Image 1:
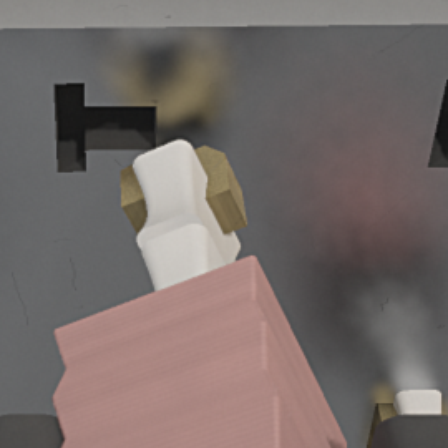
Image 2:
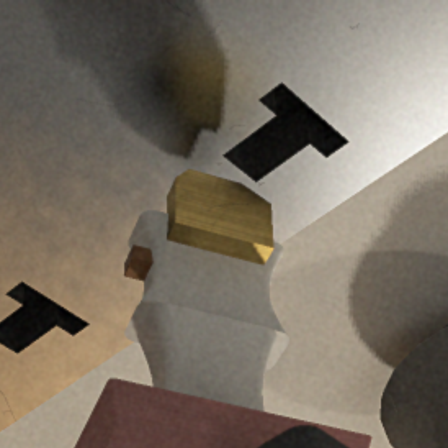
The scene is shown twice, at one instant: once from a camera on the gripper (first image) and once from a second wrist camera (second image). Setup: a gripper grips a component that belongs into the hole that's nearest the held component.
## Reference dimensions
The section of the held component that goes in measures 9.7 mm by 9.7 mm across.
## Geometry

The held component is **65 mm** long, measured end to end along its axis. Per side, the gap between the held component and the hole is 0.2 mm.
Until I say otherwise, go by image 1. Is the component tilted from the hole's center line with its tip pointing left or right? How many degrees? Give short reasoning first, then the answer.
Tip at (183, 166)
30 mm back along its center line: (205, 373)
If it were straight, that would be at (205, 373)
The difference has a component of 0.0 px right
At about 12.31 px/mm, that's 0.0 / 12.31 = 0.0 mm
Its back end leans asin(0.0 / 30) = 0° that way
Answer: 0°
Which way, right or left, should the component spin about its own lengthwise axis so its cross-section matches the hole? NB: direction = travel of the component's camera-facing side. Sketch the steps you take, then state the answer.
Across its tip, its midline runs from (158, 176) to (209, 155)
Matched to the hole, that would run from (156, 166) to (211, 165)
So it's rolled about 25° left
Answer: right
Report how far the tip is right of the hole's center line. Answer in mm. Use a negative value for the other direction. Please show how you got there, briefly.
Tip at (183, 166), hole at (106, 128)
Gap along the axis ≈ 3.5 mm
Pushed straight in, it lands at (181, 146)
Its miss has a component of 74.5 px right
Scale that way ≈ 9.95 px/mm
Offset = 74.5 / 9.95 = 7.5 mm
Answer: 7.5
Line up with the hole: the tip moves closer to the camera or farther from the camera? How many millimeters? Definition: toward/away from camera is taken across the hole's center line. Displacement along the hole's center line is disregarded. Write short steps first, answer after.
Image 1: tip at (183, 166), hole at (106, 128)
Image 2: tip at (205, 195), hole at (277, 141)
Let g be the gap along the axis, d the offset away from image 1's camera, and s the offset to the right in image 1
s ≈ 7.5 mm
In image 1 it looks 3.8 mm out along the axis: 0.52 g + 0.85 d - 0.05 s = 3.8
In image 2 it looks 4.6 mm out along the axis: 0.66 g - 0.55 d + 0.51 s = 4.6
Solving: g = 3.5 mm, d = 2.8 mm
Answer: closer, 2.8 mm
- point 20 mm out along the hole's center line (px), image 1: (109, 251)
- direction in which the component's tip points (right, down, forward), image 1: [-0.02, -0.71, 0.70]
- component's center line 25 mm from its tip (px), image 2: (208, 396)
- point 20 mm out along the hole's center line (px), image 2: (286, 293)
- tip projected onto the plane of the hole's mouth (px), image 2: (205, 171)
